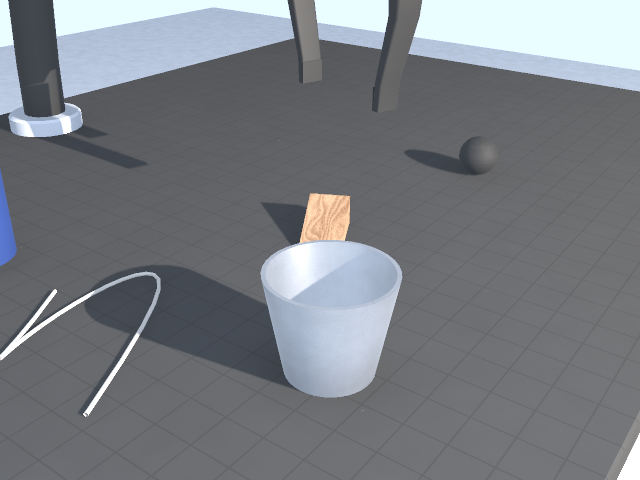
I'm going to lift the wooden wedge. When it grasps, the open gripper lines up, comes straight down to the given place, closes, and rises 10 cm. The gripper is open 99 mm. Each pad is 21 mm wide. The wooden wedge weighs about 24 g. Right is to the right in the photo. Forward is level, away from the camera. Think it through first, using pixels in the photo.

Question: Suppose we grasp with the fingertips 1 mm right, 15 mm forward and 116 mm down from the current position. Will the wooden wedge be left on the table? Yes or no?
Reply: Open fingertips: (313, 192) and (375, 227)
Their height above the table: 16 mm
Way in: clear.
The fingers overlap it by 13 mm from their tips.
They meet a corner or a slope.
That's too steep for friction to hold.
Answer: Yes
